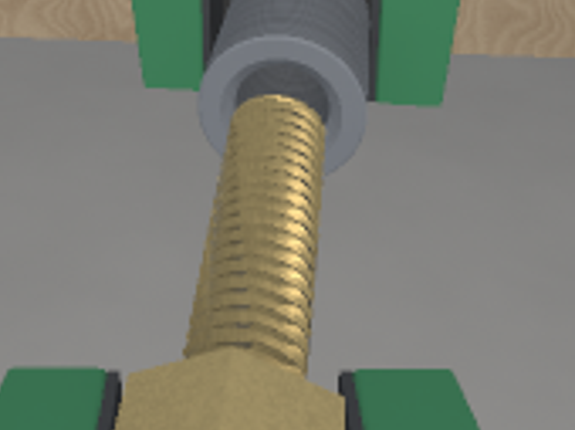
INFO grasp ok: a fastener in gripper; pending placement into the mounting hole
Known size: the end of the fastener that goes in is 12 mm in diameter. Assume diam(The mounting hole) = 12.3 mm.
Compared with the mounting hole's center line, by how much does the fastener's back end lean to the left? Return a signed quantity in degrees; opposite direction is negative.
-2
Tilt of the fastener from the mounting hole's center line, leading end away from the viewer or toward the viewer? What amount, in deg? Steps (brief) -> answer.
Leading end at x=277, y=129
30 mm back along its center line: x=247, y=348
If it were straight, that would be at x=243, y=303
The difference has a component of 46.4 px away from the viewer
At about 8.24 px/mm, that's 46.4 / 8.24 = 5.6 mm
Its back end leans asin(5.6 / 30) = 11° that way, so its leading end points toward the viewer
Answer: toward, 11°
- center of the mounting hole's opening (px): x=280, y=113
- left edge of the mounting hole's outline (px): x=233, y=103
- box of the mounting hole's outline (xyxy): [233, 71, 328, 154]
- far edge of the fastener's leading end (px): x=270, y=162
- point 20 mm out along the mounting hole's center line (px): x=262, y=209
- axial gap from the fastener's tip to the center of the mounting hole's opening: 6.0 mm
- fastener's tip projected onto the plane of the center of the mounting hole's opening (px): x=282, y=104
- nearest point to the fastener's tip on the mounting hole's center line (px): x=275, y=139
